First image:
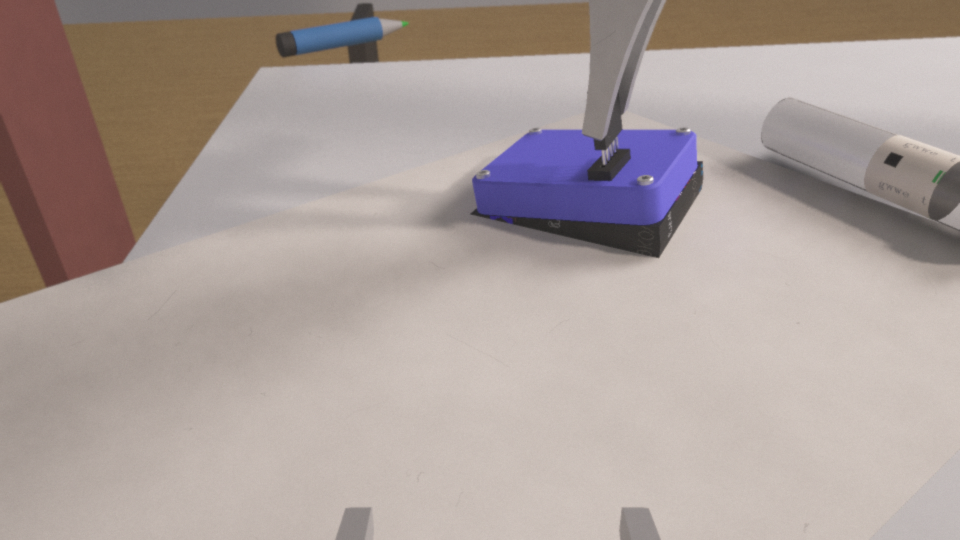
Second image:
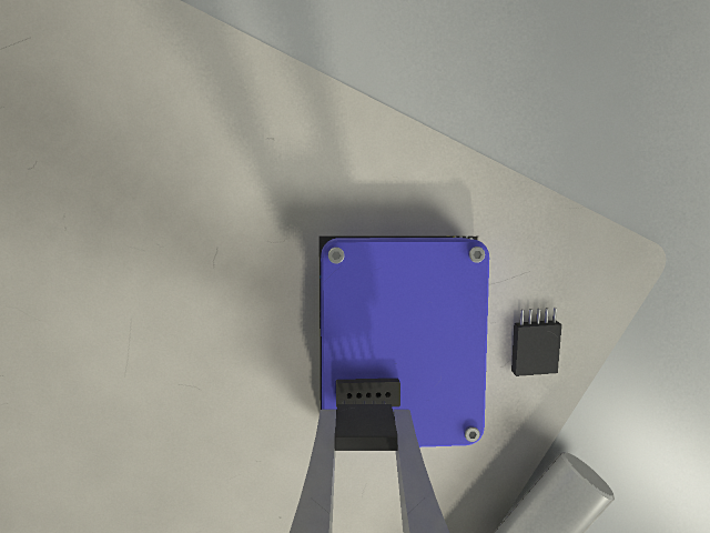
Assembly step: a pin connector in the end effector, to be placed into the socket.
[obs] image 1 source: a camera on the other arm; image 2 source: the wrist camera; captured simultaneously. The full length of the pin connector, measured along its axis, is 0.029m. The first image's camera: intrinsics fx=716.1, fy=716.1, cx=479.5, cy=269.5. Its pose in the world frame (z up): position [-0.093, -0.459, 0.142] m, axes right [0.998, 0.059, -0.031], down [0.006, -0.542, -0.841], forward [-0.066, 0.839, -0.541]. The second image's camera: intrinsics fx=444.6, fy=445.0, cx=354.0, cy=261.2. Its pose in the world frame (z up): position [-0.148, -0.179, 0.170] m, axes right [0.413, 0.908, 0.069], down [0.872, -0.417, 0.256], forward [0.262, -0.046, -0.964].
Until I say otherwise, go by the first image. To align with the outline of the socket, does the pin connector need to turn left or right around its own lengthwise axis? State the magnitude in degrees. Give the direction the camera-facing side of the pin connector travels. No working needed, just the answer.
0°
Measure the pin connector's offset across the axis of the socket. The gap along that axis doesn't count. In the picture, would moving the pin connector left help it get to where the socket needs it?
Yes
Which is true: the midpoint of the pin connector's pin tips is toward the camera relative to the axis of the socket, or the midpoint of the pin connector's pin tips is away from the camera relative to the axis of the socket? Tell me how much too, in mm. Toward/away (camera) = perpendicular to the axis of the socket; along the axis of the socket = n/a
toward, 2.3 mm
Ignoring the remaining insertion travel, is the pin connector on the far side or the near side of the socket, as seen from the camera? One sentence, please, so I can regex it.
It is on the near side.
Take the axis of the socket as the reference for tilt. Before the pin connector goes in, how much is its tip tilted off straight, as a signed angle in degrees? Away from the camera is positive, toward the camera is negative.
+4°
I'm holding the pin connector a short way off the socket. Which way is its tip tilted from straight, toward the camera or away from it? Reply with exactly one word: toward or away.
away
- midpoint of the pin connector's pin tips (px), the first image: (611, 155)
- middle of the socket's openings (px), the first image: (609, 159)
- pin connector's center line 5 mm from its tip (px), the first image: (609, 143)
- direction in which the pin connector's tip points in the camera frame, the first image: [0.21, 0.83, 0.52]
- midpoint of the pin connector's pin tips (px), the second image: (364, 402)
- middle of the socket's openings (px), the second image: (368, 395)
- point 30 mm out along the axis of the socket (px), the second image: (378, 435)
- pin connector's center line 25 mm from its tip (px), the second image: (365, 436)
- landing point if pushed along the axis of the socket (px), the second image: (363, 399)
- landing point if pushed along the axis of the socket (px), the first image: (611, 161)
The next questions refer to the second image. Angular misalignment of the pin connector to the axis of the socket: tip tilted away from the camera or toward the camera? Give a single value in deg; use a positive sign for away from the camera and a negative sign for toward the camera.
1
